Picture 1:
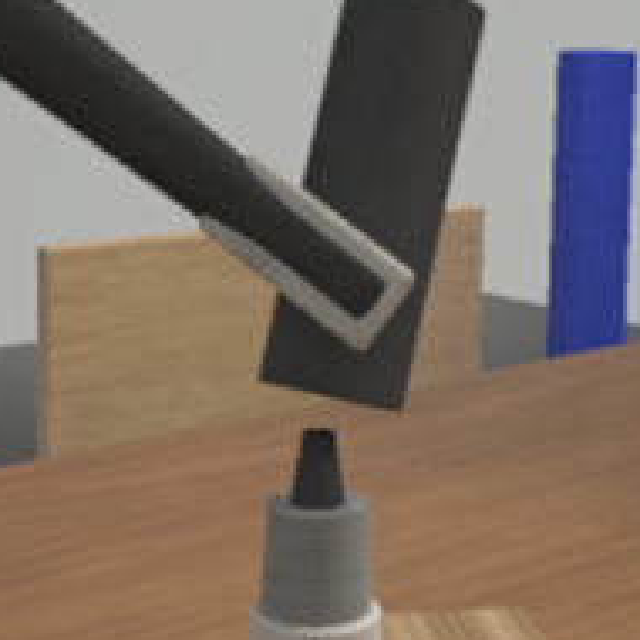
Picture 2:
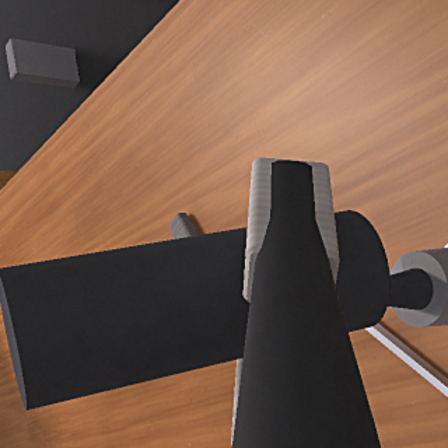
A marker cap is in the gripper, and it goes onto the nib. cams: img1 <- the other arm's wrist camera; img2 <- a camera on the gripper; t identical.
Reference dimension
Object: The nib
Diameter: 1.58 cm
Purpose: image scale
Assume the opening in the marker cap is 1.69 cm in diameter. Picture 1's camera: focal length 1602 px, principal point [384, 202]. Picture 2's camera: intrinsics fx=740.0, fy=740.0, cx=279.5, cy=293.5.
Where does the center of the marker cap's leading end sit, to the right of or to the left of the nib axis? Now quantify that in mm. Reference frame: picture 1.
right, 1.4 mm

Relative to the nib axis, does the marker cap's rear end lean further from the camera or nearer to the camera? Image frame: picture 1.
further

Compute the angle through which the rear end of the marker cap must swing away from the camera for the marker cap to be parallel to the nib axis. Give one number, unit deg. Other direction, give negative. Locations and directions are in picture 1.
-15

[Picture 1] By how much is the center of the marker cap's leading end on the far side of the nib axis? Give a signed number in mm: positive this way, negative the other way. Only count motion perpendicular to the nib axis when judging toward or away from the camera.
-4.1

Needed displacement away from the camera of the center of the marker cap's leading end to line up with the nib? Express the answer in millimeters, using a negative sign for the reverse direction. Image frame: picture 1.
4.1

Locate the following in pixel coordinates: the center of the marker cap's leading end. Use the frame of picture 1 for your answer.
[329, 397]

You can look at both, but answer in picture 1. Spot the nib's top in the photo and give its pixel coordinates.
[318, 431]

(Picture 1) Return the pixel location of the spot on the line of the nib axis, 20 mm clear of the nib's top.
[321, 290]

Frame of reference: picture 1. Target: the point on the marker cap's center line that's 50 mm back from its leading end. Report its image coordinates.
[405, 47]

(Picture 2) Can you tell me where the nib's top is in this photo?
[379, 292]

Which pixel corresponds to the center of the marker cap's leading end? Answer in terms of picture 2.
[358, 268]

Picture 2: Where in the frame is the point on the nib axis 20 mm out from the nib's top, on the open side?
[295, 298]

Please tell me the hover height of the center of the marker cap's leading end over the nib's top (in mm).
5.9 mm

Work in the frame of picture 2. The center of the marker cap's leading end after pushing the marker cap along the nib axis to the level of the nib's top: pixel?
[381, 267]

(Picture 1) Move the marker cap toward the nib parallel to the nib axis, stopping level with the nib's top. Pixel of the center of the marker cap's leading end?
[328, 439]

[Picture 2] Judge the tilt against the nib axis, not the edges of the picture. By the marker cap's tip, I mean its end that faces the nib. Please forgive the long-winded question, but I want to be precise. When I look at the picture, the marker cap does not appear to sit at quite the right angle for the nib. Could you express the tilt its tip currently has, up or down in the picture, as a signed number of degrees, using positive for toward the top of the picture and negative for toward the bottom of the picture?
+7°
